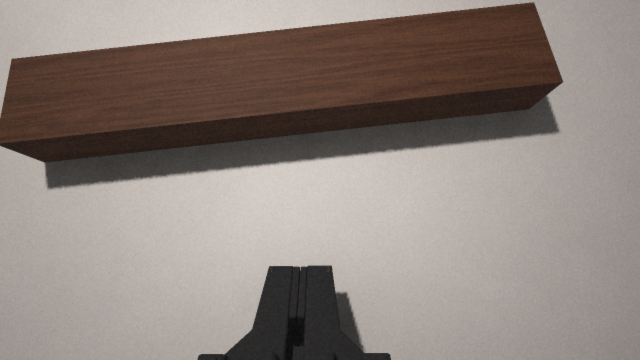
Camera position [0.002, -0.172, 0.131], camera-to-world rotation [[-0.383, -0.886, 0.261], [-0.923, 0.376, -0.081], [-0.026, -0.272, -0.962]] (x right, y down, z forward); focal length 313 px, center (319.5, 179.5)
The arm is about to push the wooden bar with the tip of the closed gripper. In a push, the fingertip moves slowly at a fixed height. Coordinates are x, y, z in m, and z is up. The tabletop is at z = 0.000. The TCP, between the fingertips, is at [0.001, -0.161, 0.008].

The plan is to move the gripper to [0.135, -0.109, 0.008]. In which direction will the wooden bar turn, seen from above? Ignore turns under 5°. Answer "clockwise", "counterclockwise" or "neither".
clockwise

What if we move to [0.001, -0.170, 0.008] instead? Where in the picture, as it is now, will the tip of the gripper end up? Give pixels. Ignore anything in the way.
[322, 273]

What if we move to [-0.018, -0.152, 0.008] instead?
[298, 343]

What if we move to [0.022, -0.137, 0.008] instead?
[223, 255]
